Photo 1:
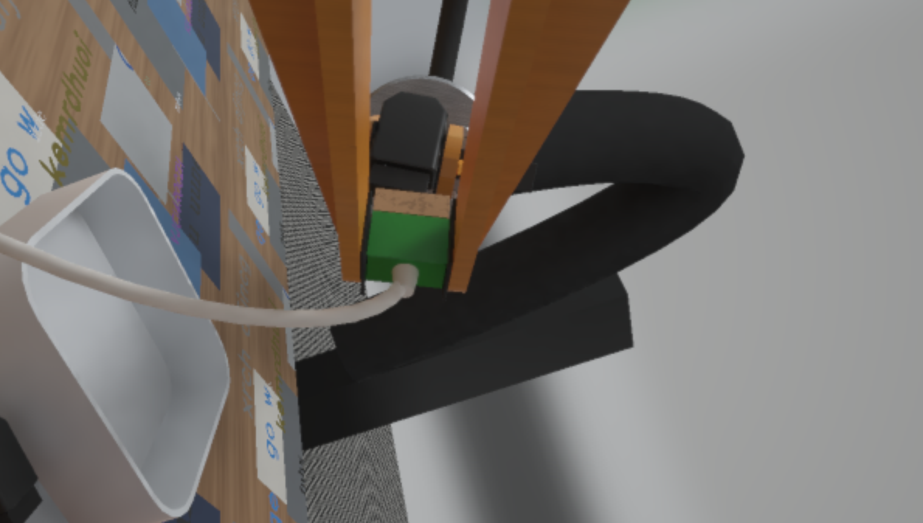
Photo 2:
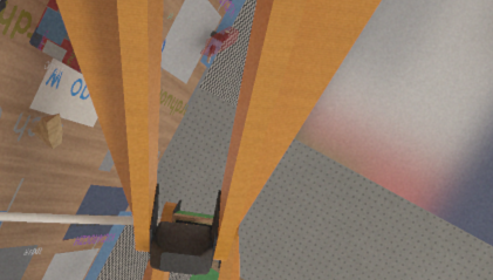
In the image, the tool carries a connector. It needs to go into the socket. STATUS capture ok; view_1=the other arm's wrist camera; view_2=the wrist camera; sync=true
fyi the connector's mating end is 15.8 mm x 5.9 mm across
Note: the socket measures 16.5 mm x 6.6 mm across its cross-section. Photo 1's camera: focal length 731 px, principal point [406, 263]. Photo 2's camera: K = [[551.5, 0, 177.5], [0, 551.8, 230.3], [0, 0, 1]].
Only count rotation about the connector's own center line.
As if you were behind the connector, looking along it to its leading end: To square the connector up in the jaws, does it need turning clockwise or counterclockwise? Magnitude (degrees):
0°

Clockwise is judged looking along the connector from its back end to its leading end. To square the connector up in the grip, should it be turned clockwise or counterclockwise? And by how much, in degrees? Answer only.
0°

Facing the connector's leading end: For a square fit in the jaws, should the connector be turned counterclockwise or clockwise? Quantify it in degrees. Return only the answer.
0°

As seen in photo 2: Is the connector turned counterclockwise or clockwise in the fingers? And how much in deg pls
0°
